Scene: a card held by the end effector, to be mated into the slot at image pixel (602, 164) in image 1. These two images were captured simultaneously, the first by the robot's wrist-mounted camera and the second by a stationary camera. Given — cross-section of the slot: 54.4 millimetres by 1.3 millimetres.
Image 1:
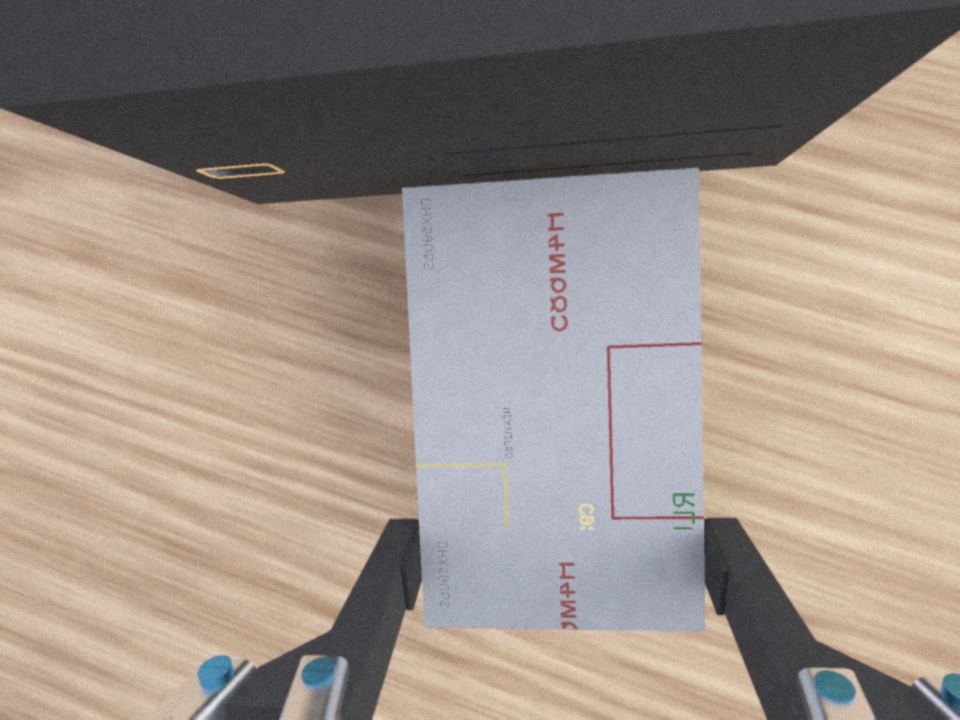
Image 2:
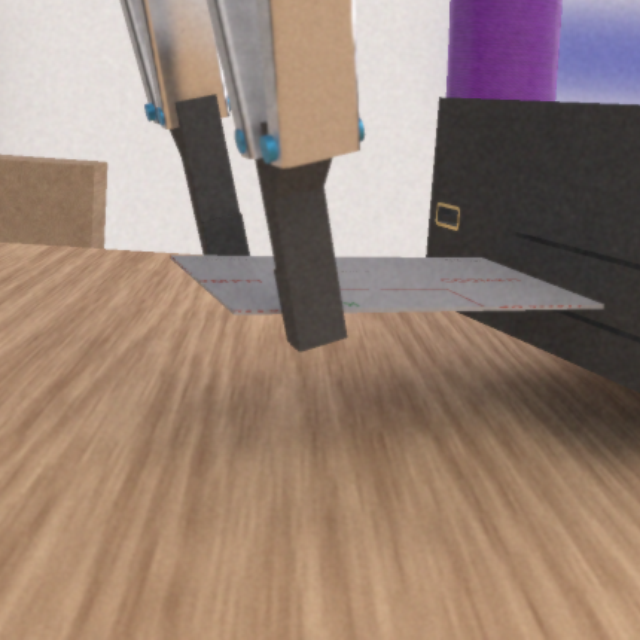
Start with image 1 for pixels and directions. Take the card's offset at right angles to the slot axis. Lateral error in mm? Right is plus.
-10 mm
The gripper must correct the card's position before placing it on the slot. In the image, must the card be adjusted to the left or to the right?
To the right
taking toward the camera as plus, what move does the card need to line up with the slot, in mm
-7 mm
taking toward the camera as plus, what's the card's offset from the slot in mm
+7 mm
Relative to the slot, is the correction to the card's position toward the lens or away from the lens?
Away from the lens
